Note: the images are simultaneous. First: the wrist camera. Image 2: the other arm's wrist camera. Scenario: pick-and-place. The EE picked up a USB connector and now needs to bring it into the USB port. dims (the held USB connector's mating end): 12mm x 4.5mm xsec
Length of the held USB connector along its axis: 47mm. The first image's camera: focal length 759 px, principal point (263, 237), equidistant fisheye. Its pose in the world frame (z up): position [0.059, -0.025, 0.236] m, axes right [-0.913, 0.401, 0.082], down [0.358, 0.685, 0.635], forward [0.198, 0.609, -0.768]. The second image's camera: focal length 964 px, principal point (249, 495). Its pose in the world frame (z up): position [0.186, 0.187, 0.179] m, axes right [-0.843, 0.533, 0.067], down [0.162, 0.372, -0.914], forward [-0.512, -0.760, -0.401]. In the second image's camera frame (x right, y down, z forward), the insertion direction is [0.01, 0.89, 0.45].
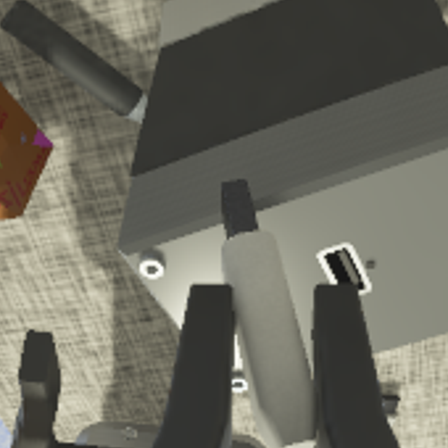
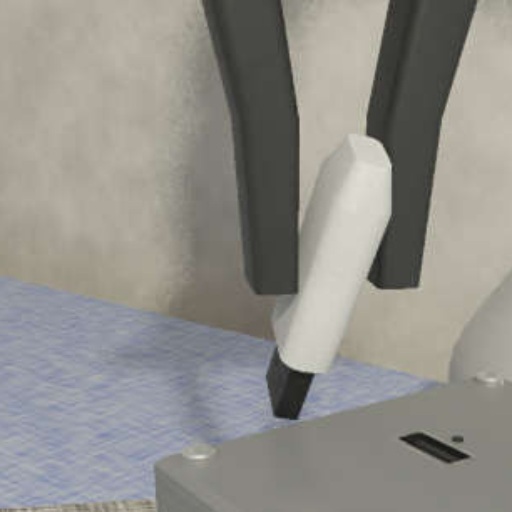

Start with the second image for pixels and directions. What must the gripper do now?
Swing the USB connector's tail end 17° to the left and 15° further from the camera, pivoting on its tip. Turn it 24° anticlockwise, as seen from its tail end. Move the USB connector 26.5 mm to the right and 14.4 mm nearer to the camera. Then guide it straight in.
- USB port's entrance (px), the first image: (345, 271)
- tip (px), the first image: (233, 198)
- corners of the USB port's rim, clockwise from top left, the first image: (322, 254), (346, 246), (367, 288), (343, 295)
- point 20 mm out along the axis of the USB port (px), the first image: (353, 347)
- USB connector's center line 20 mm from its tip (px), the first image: (257, 296)
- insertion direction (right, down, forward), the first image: [0.00, -0.67, 0.75]
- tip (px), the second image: (280, 398)
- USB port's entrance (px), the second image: (433, 447)
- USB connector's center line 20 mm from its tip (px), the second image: (314, 305)
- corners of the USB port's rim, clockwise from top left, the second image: (396, 438), (419, 431), (472, 457), (448, 464)
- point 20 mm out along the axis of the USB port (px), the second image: (443, 330)
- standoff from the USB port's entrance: 2.3 mm
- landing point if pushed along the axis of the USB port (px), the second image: (280, 410)
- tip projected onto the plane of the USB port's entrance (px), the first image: (234, 190)
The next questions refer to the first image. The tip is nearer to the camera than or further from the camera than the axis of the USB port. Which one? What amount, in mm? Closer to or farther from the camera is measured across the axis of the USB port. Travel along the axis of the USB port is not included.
nearer, 21.9 mm
